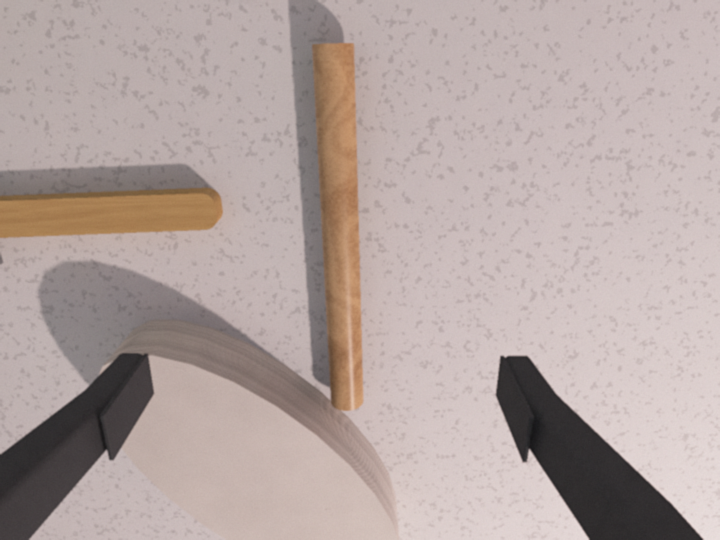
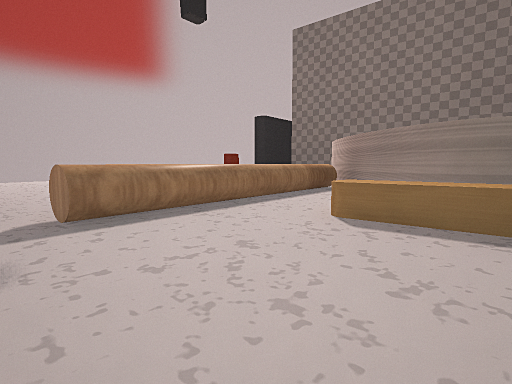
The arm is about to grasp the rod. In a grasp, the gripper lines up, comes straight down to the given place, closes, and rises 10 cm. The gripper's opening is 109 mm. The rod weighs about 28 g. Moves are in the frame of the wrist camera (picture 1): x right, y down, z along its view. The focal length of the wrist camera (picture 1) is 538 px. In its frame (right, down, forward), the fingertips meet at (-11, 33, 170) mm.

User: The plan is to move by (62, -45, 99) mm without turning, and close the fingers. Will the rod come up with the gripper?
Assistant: No.

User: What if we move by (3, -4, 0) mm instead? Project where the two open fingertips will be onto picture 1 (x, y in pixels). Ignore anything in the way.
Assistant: (162, 360) and (507, 362)

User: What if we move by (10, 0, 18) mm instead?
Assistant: (200, 363) and (512, 365)

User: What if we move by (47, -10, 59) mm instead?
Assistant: (315, 323) and (572, 324)

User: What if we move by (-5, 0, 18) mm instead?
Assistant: (156, 363) and (470, 365)
